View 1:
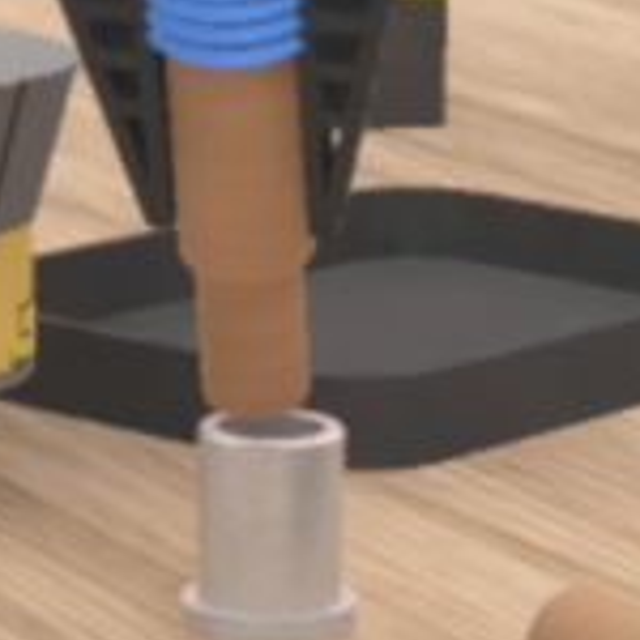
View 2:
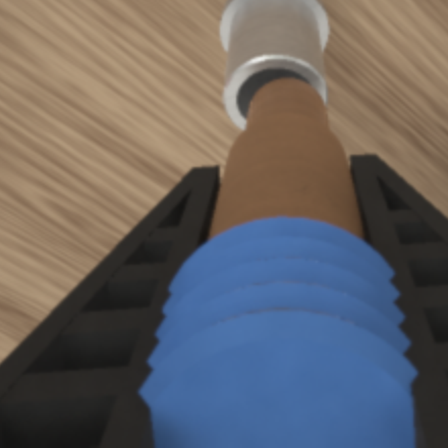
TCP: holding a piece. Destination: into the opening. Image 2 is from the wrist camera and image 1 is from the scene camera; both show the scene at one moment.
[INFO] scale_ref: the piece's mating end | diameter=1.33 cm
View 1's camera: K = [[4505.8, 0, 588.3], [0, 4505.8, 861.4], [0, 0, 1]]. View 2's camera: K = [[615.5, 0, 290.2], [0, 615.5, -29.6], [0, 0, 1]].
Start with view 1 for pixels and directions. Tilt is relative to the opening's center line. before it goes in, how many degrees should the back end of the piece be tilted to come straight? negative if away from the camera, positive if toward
-19°
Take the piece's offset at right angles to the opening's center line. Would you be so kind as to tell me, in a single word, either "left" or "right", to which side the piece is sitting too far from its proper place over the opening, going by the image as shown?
left
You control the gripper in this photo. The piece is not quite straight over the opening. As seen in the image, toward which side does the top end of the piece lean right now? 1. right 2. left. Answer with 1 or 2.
2
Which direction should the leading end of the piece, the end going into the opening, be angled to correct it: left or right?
left
